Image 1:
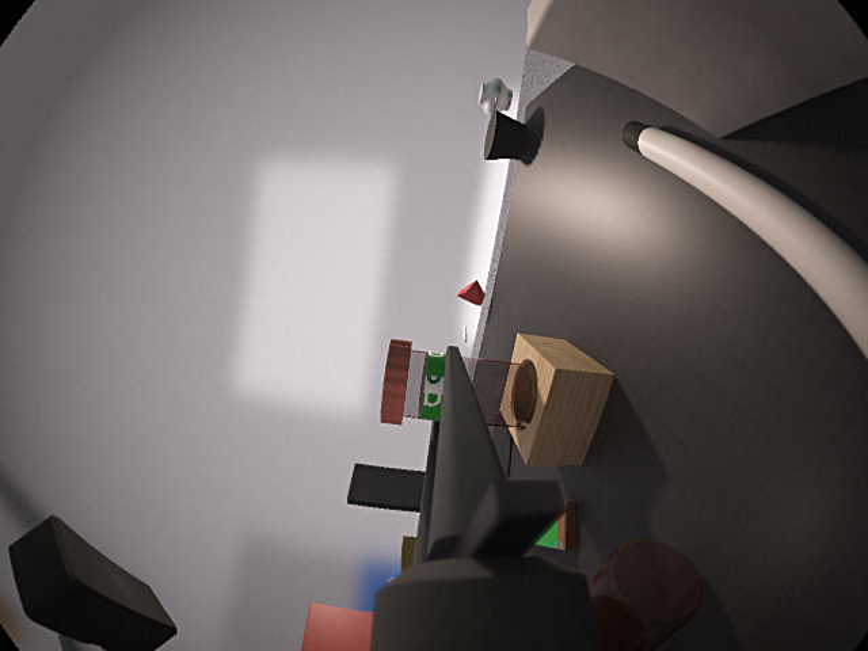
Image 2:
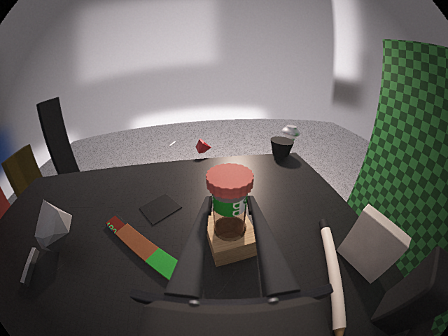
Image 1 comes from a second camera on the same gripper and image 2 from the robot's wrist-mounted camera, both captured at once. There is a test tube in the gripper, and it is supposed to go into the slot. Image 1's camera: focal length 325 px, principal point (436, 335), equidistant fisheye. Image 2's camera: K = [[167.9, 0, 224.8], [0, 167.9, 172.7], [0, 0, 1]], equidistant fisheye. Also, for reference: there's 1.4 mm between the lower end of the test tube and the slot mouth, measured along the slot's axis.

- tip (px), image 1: (519, 395)
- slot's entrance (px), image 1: (523, 394)
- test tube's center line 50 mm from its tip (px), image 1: (408, 383)
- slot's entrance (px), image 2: (229, 227)
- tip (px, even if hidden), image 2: (229, 226)
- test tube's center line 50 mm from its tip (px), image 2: (229, 184)
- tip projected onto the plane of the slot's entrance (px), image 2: (229, 227)
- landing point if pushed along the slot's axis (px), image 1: (522, 396)

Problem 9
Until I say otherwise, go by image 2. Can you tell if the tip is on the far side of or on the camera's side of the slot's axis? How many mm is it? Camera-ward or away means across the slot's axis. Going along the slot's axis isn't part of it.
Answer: 0 mm

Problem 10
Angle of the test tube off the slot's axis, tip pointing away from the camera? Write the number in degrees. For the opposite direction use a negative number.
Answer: 0

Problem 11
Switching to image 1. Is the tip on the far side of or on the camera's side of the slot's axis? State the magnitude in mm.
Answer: 0 mm

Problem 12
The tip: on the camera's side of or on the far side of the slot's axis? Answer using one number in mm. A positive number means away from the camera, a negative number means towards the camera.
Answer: 0
